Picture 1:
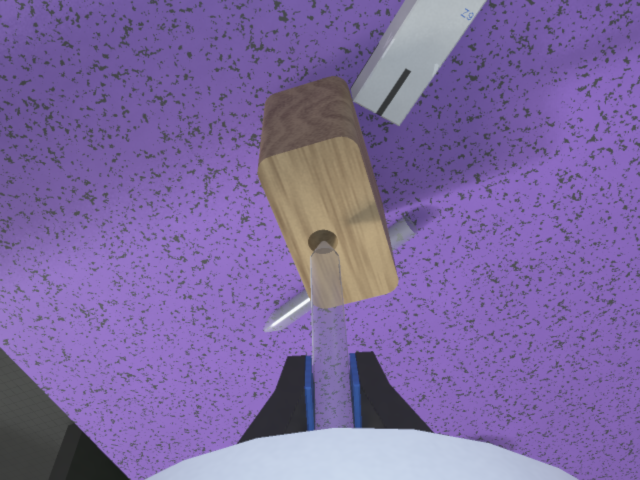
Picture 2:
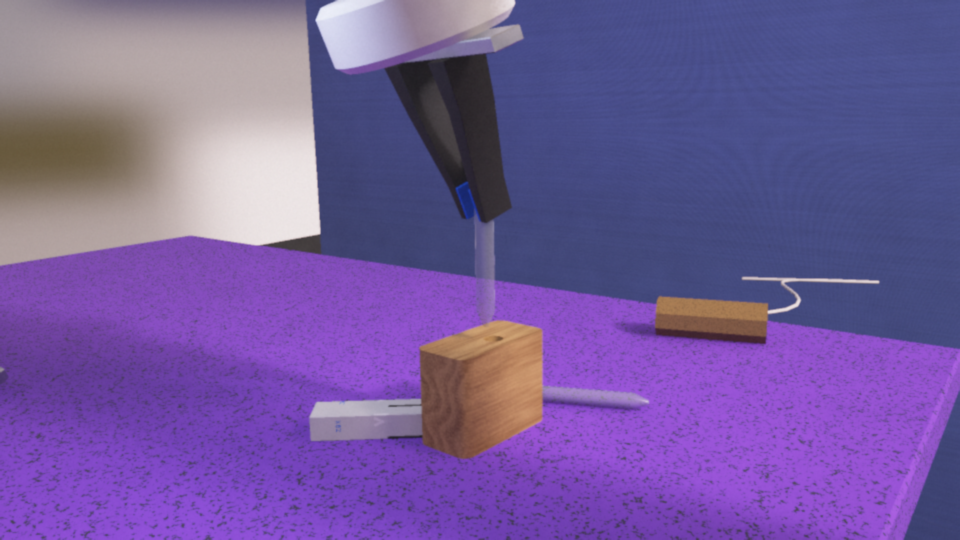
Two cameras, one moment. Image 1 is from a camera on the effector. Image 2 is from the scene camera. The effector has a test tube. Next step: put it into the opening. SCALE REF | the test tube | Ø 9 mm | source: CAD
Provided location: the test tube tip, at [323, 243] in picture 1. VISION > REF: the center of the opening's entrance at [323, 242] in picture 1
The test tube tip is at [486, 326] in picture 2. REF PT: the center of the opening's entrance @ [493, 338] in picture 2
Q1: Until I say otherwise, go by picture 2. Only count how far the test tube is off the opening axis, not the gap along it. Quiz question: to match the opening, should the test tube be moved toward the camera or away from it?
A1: Away from it
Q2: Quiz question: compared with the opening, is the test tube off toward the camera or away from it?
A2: Toward it
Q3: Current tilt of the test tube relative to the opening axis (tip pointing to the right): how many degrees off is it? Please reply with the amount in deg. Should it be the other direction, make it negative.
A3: 0
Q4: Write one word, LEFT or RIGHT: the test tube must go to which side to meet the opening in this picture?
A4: RIGHT
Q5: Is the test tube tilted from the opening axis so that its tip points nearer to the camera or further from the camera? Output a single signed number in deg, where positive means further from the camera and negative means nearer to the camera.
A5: 0
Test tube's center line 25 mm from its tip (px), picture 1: [326, 296]
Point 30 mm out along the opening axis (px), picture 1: [326, 302]
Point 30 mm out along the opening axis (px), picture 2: [492, 279]
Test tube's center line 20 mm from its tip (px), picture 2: [485, 286]
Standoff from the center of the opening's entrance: 7 mm
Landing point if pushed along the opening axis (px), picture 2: [486, 340]
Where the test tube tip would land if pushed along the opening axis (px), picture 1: [323, 231]
